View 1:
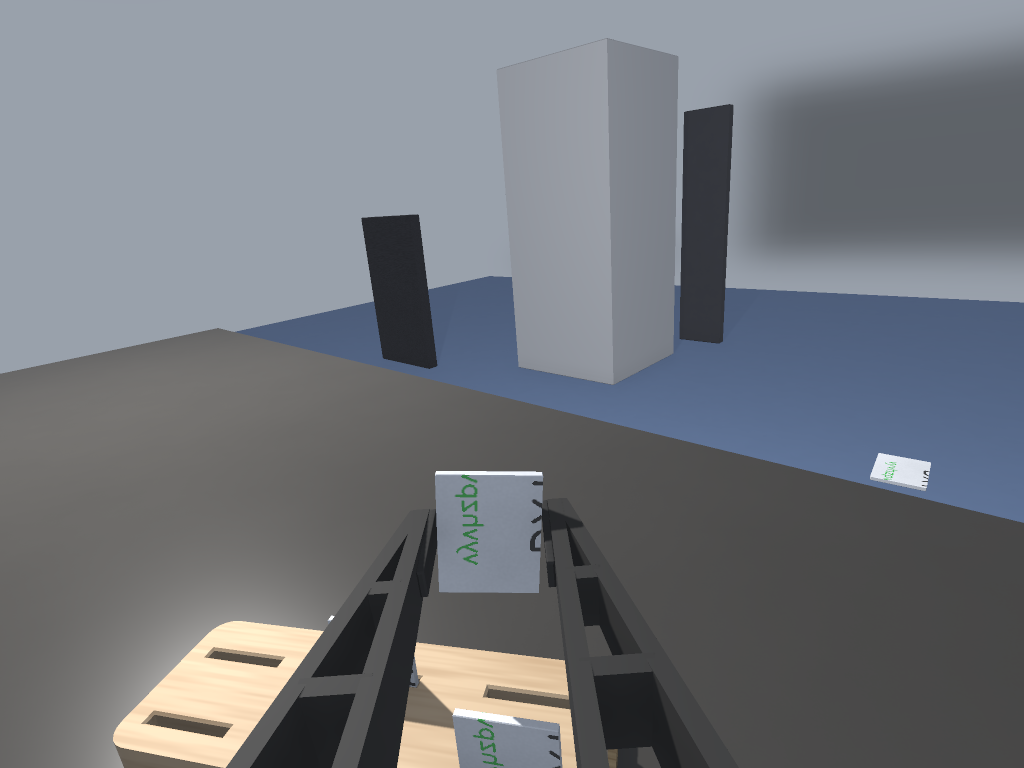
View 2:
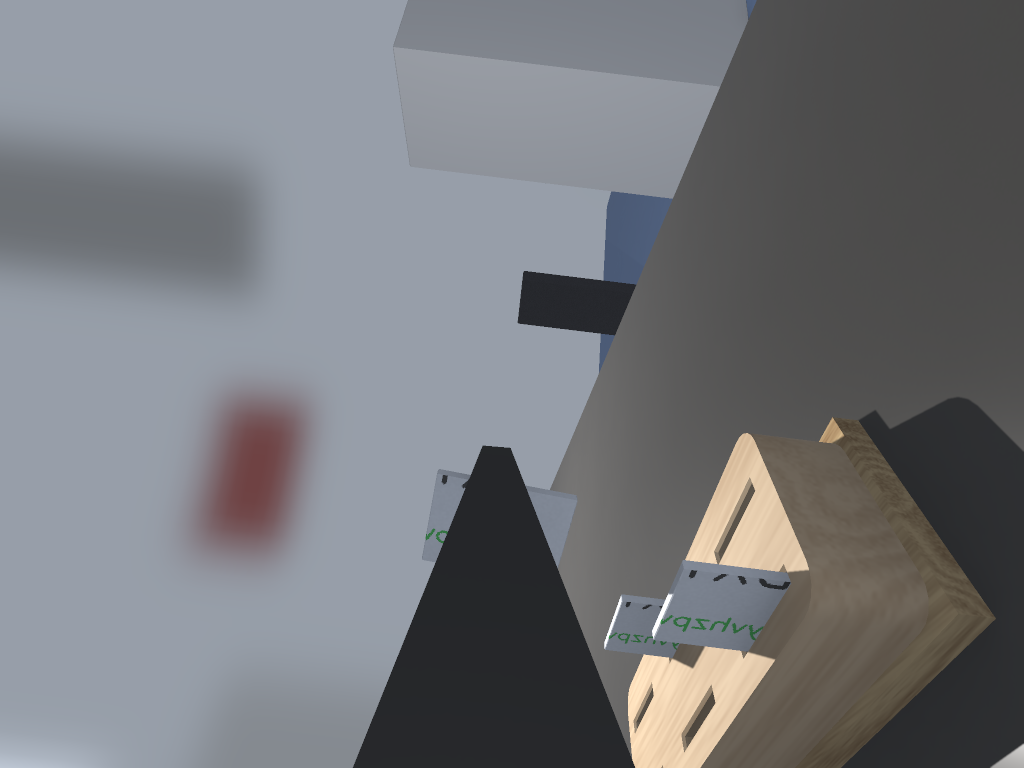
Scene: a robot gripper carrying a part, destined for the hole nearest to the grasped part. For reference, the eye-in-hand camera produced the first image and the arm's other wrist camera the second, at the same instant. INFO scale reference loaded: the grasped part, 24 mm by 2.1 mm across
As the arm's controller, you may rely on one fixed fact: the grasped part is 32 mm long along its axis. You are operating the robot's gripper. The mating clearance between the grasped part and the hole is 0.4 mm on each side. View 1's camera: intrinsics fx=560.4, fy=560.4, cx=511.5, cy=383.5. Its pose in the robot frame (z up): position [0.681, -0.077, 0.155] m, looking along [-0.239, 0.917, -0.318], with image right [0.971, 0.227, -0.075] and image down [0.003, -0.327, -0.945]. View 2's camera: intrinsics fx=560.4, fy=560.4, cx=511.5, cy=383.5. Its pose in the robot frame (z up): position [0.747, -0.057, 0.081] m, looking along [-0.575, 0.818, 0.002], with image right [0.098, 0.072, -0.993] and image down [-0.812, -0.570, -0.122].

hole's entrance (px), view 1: (531, 697)
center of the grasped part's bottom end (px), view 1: (489, 590)
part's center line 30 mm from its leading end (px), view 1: (489, 481)
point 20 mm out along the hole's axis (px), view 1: (526, 637)
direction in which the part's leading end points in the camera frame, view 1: [-0.01, 0.94, 0.34]
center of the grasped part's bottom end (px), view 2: (565, 540)
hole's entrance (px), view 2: (733, 523)
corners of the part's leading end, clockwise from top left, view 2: (577, 495), (578, 500), (553, 584), (553, 577)
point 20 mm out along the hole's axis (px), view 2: (648, 512)
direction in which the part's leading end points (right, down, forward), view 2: [0.98, 0.20, 0.05]
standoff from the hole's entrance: 38.6 mm
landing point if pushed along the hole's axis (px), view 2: (729, 561)
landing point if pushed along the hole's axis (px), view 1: (502, 711)
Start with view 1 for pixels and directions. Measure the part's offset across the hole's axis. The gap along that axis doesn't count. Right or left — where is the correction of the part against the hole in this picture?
Right
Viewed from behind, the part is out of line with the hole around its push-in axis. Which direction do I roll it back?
Clockwise
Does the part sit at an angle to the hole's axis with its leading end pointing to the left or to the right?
left
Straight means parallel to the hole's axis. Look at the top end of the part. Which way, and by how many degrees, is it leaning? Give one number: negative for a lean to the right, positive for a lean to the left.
-5°
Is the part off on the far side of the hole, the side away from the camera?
No
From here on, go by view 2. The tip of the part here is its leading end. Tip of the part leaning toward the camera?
No
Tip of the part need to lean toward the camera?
Yes
